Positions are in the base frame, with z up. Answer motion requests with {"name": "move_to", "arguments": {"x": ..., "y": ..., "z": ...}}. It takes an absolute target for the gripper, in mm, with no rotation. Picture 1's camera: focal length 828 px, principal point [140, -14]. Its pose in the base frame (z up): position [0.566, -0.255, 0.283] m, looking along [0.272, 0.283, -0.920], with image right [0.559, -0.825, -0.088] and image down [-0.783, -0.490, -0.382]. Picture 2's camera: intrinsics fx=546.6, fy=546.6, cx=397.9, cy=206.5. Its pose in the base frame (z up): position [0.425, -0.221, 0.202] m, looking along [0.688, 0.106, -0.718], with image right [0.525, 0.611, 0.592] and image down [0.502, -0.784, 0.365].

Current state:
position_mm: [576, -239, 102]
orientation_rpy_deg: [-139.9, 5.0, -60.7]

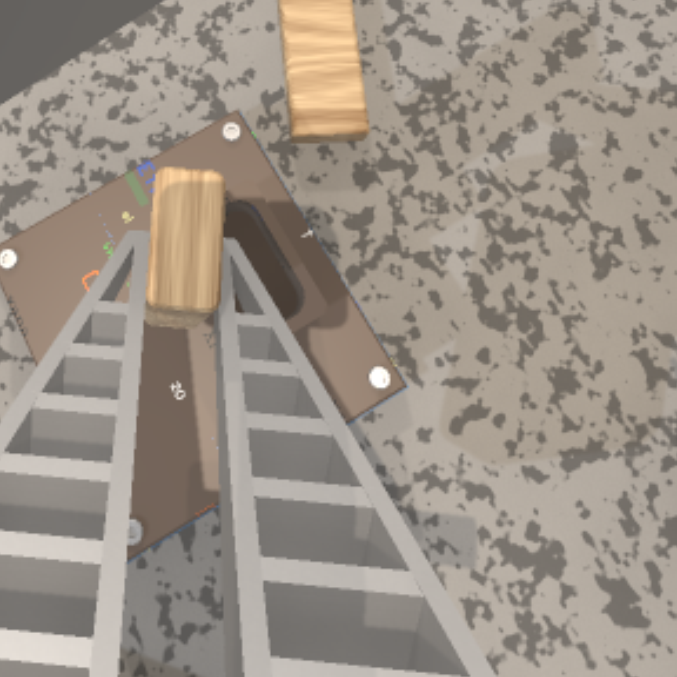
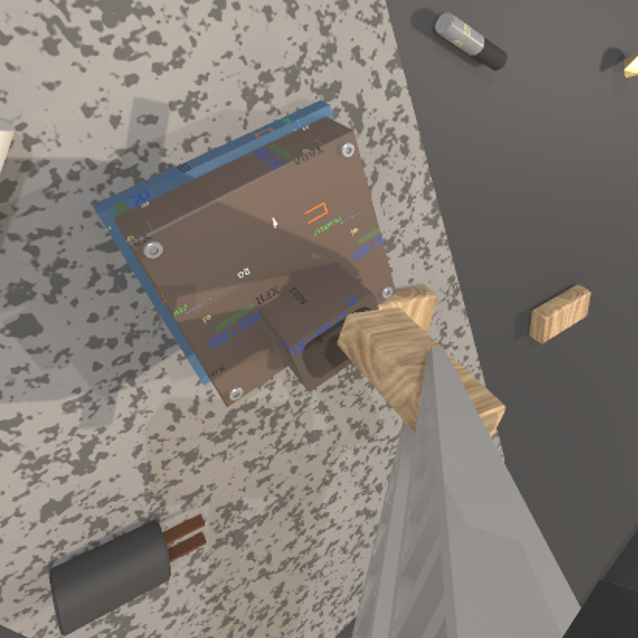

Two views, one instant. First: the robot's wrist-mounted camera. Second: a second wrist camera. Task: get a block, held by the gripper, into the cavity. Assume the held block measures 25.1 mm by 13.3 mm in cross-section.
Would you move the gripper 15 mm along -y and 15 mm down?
{"name": "move_to", "arguments": {"x": 576, "y": -254, "z": 87}}
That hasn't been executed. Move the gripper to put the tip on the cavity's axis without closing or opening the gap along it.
{"name": "move_to", "arguments": {"x": 587, "y": -252, "z": 102}}
